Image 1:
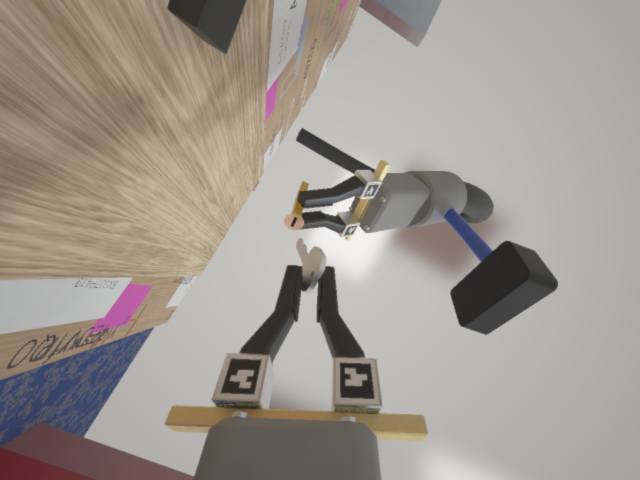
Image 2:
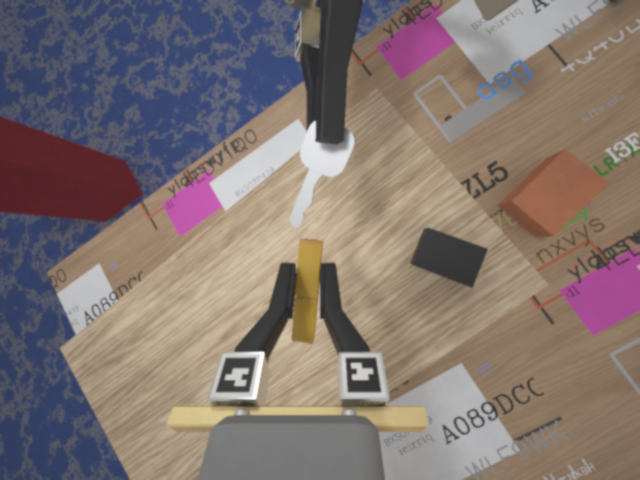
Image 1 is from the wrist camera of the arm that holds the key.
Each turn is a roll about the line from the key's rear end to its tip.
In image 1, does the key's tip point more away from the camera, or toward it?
away

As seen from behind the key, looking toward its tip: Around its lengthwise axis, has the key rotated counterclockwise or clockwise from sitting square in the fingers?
clockwise

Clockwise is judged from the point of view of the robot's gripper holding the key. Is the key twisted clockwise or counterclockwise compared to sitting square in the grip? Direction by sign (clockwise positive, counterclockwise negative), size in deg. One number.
28

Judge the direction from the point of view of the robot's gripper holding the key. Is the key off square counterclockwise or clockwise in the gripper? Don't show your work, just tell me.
clockwise

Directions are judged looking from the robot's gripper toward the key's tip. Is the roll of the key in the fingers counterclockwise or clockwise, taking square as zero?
clockwise
